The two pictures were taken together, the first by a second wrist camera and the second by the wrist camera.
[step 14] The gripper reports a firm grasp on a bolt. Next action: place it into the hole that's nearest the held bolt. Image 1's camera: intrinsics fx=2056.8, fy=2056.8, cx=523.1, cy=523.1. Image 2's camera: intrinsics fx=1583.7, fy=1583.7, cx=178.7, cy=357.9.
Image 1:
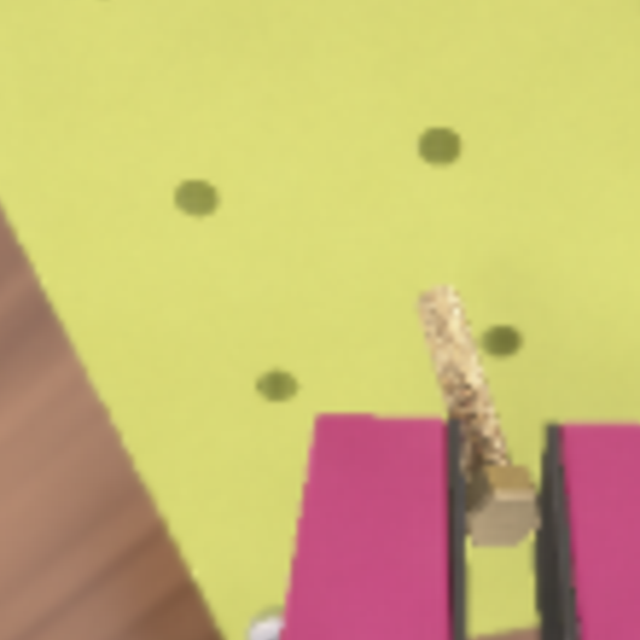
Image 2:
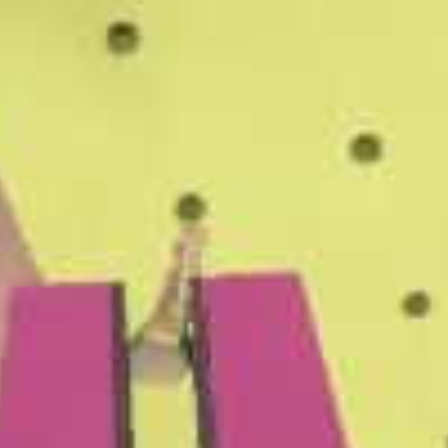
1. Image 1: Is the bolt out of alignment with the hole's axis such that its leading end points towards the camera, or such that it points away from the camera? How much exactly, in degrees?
Towards, 1 deg
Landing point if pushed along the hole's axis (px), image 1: (436, 189)
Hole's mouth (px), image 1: (439, 147)
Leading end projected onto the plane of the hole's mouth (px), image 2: (189, 174)
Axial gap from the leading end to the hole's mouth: 1.2 cm
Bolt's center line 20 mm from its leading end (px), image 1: (503, 519)

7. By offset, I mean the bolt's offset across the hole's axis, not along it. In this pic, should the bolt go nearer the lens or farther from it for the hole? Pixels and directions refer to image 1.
Nearer

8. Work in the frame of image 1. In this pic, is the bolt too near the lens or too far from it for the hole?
Too far
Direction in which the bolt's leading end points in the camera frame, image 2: [0.15, -0.54, 0.83]
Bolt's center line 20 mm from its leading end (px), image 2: (158, 360)
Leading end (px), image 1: (437, 301)
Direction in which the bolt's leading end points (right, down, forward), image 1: [-0.22, -0.72, 0.66]
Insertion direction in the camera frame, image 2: [-0.04, -0.54, 0.84]
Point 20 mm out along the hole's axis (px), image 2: (201, 318)

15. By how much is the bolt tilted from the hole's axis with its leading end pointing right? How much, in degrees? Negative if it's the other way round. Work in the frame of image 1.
-11
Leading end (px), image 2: (195, 236)
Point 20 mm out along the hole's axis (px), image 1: (441, 339)
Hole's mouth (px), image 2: (190, 208)
